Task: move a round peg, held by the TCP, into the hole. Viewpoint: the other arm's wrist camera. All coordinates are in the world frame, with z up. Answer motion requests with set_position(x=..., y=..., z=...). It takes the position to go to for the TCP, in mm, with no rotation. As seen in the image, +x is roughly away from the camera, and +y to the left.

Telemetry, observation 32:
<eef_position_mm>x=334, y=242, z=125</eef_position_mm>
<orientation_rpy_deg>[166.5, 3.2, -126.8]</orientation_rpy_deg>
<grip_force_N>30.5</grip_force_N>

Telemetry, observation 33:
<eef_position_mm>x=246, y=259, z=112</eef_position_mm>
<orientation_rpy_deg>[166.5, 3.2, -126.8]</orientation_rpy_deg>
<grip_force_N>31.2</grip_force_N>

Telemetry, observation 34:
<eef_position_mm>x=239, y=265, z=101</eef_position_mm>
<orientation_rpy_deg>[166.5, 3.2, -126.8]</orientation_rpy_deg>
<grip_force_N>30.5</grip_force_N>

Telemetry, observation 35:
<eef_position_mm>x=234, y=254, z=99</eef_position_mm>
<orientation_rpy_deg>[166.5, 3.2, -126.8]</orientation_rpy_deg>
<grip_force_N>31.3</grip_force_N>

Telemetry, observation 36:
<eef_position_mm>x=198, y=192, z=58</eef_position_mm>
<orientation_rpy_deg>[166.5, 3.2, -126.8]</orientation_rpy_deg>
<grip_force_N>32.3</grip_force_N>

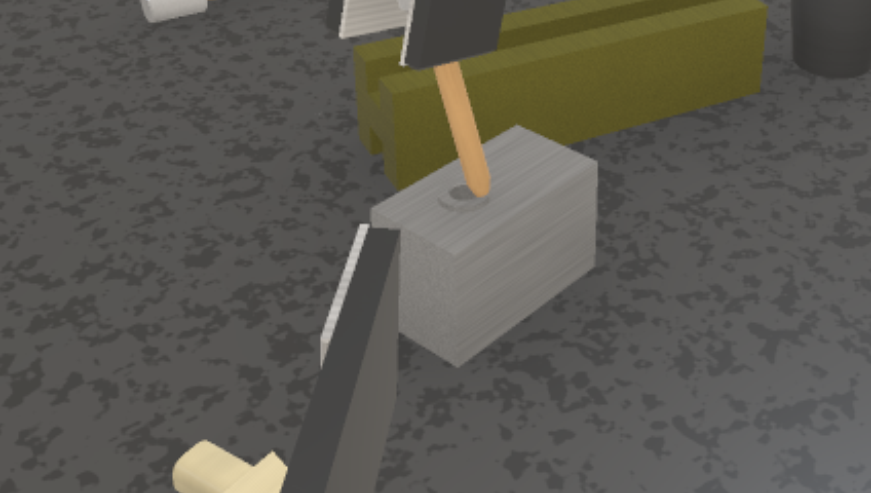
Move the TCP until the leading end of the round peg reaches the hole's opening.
set_position(x=201, y=196, z=57)

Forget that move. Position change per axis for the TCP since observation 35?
x=-36, y=-62, z=-41
